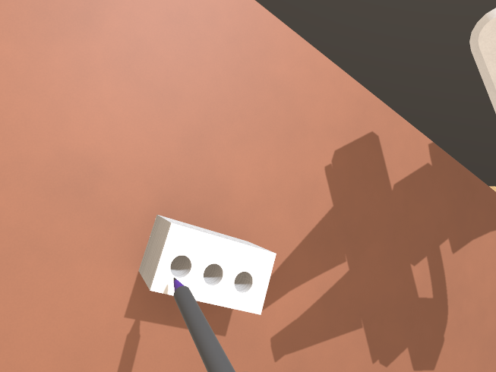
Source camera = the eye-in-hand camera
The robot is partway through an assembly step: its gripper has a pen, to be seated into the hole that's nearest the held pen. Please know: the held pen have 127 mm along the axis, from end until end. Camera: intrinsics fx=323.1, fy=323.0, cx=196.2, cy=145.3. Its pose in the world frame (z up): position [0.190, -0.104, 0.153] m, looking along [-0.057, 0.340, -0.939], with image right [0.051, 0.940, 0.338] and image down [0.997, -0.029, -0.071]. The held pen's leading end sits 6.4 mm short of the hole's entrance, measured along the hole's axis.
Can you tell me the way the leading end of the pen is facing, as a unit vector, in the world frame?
[-0.19, 0.02, -0.98]

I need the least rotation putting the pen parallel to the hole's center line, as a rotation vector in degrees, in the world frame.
[-1, -11, 0]

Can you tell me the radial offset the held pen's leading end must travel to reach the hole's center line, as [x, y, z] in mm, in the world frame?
[-2.8, 5.4, 0.0]

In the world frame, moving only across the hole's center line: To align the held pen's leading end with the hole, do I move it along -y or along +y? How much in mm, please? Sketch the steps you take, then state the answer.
Move right ≈ 5.3 mm, along [0.05, 1.00, 0.00]
Move toward the bottom of the picture ≈ -3.1 mm, along [1.00, -0.05, 0.00]
y: 5.3 × 1.0 + -3.1 × -0.05 = 5.5 mm
Answer: 5.5 mm +y

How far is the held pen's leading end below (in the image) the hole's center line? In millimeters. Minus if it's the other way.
3.1

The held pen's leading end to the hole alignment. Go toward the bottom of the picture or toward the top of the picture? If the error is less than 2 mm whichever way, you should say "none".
Up

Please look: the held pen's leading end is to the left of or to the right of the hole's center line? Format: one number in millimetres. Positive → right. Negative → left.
-5.3

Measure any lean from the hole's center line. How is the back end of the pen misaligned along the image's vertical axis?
Tilted down

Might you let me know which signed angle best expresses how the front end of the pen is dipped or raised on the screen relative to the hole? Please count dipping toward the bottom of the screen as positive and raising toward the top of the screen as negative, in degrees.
-11°

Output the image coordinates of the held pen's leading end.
(174, 278)

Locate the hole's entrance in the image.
(181, 266)

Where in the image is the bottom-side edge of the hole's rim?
(180, 277)

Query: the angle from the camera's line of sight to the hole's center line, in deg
23

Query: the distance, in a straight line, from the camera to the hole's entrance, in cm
16.9 cm

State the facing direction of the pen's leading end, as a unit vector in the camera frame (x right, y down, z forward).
[-0.32, -0.12, 0.94]

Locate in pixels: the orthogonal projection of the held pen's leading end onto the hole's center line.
(185, 270)

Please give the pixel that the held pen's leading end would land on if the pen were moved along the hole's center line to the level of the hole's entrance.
(170, 274)

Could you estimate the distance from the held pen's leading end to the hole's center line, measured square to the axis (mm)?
6.1
